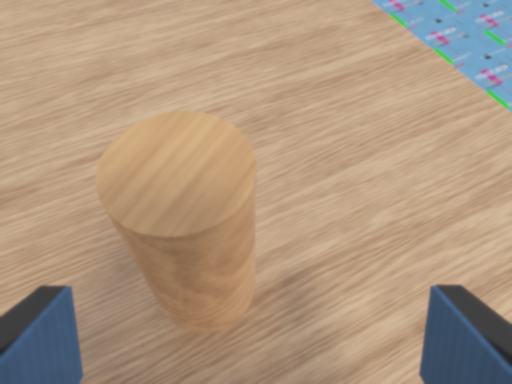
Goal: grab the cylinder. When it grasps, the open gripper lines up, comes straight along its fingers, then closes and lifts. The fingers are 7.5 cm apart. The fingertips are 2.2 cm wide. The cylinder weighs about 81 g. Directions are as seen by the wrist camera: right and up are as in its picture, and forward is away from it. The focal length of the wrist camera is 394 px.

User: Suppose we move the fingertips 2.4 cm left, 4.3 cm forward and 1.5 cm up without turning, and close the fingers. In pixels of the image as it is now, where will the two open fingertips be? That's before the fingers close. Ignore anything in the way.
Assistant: (63, 238) and (293, 238)

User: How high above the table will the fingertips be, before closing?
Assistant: 5.9 cm

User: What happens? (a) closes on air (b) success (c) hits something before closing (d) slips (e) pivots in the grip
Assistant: b

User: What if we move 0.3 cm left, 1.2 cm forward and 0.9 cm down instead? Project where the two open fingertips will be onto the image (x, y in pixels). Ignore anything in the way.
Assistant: (87, 351) and (389, 350)

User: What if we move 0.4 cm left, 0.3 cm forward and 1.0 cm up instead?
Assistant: (68, 283) and (401, 283)

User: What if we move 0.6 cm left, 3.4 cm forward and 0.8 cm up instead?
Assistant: (109, 264) and (357, 264)

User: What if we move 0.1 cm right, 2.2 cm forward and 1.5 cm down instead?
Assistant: (119, 358) and (394, 357)

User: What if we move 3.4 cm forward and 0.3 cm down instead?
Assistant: (129, 301) and (376, 300)

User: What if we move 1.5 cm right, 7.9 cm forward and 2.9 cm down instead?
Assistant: (199, 334) and (378, 333)
